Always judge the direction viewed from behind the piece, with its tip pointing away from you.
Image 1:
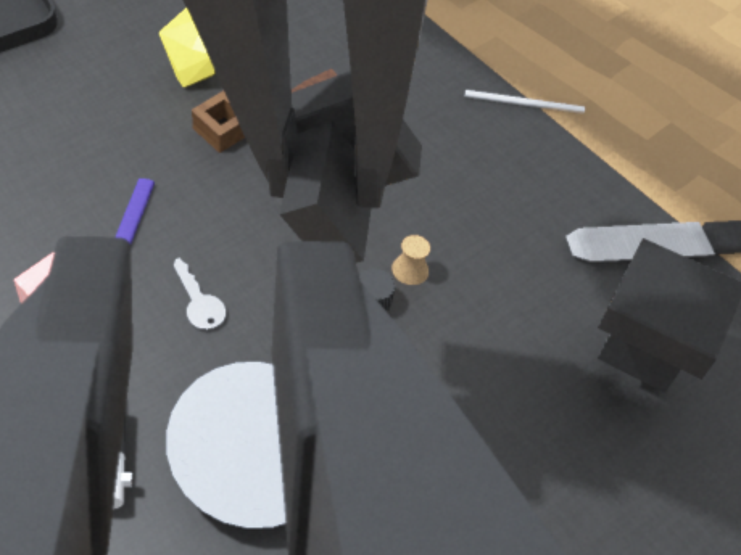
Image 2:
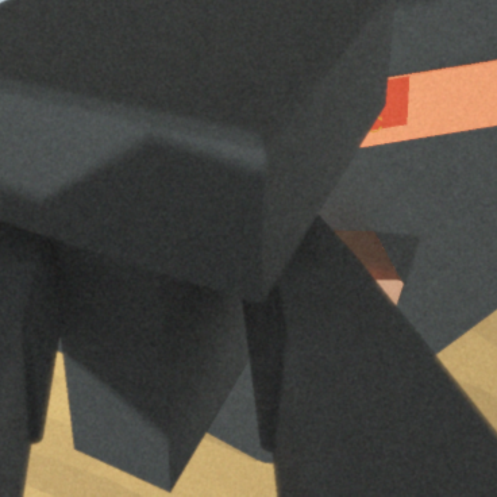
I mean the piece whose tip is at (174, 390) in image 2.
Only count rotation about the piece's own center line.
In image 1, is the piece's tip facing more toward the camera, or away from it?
toward
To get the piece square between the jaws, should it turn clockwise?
no
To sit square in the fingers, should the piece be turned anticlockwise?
yes
